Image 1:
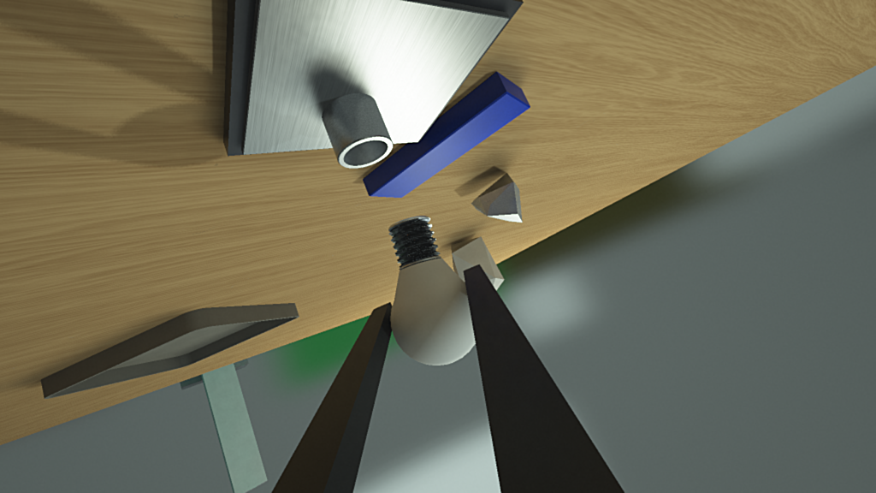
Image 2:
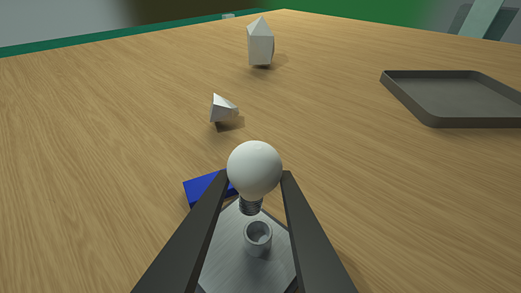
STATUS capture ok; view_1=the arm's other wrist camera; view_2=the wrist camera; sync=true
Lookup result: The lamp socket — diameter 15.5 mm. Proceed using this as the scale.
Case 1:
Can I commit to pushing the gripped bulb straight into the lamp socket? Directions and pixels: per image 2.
No. Swing the gripped bulb's back end 5.9° to the left, pivoting on its leading end. Move the gripped bulb 4.7 mm to the right and 0.8 mm further from the camera. Then push it straight in.
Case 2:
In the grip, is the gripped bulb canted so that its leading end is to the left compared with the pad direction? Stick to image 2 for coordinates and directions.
yes
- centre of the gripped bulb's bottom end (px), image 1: (408, 222)
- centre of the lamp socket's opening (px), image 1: (366, 153)
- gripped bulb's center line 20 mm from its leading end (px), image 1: (426, 283)
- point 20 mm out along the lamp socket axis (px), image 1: (387, 207)
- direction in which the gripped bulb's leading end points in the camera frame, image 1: [-0.29, -0.95, 0.14]
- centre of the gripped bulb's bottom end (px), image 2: (249, 206)
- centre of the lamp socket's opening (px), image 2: (258, 231)
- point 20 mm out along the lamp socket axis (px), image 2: (257, 213)
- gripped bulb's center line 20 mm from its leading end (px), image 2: (252, 183)
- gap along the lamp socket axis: 28.0 mm
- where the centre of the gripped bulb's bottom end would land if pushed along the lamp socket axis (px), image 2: (250, 232)
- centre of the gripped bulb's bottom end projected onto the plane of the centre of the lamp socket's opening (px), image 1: (377, 146)
